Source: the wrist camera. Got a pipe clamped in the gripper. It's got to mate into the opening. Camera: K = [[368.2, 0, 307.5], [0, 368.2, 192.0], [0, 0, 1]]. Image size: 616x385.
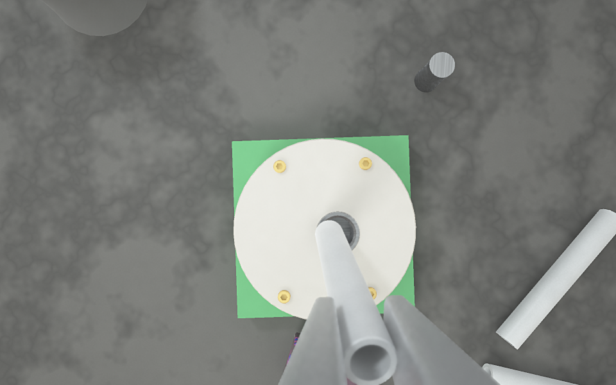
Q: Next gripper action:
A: Swing the pipe's tail end 3° to the left and 13° toward the top of the picture, pivoting on its tip. Move the pipe 5 mm to the right. Then guide it straight in.
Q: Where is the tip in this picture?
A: (328, 233)
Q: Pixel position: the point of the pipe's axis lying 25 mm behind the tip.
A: (334, 250)
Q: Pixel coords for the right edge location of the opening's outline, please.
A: (353, 233)
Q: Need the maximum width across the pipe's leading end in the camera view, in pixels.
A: 28
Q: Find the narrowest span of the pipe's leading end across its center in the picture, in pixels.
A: 26
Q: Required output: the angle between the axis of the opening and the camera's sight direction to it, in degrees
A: 7
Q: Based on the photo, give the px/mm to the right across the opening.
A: 1.8
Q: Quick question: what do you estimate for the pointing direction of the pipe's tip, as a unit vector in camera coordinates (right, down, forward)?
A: [-0.05, -0.21, 0.98]
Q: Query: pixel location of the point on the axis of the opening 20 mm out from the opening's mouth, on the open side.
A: (341, 237)
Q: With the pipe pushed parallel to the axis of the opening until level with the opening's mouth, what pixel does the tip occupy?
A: (328, 232)
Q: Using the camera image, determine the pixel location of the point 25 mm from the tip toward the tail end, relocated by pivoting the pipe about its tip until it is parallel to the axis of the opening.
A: (331, 239)
